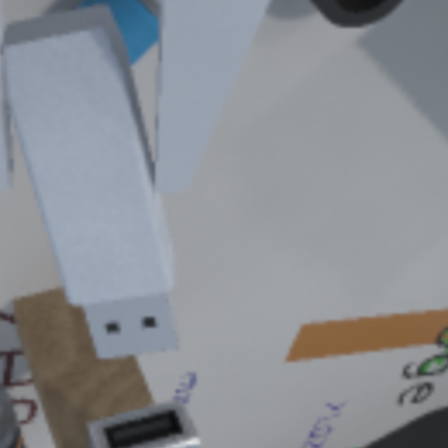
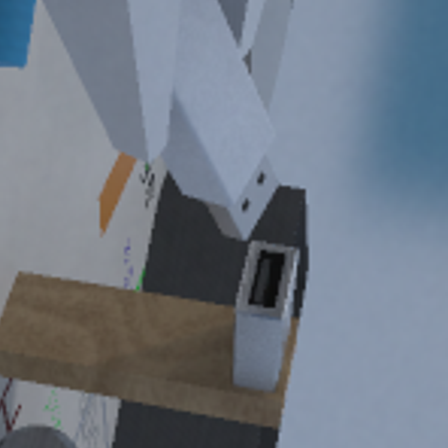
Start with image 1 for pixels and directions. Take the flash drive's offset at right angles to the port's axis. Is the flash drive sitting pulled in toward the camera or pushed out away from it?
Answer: Pushed out away from the camera, 3.2 mm.
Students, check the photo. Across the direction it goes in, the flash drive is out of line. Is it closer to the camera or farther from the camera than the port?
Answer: Farther
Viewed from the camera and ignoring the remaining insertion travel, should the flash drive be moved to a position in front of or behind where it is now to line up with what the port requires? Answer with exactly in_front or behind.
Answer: in_front
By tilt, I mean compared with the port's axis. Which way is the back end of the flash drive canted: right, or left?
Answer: It's canted left.
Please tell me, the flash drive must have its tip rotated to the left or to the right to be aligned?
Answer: To the left.
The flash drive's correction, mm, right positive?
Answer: 1.3 mm
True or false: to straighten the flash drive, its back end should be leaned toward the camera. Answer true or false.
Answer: true
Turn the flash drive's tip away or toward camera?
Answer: away
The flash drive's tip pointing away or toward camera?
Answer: toward
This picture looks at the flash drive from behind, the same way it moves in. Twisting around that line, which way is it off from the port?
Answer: Clockwise.
